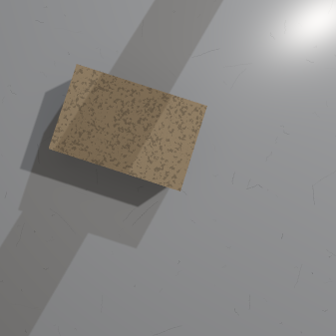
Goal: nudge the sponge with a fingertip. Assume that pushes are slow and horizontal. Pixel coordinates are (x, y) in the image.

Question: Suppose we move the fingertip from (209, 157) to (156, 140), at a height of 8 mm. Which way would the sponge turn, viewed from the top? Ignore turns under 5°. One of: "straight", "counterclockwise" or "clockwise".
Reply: straight
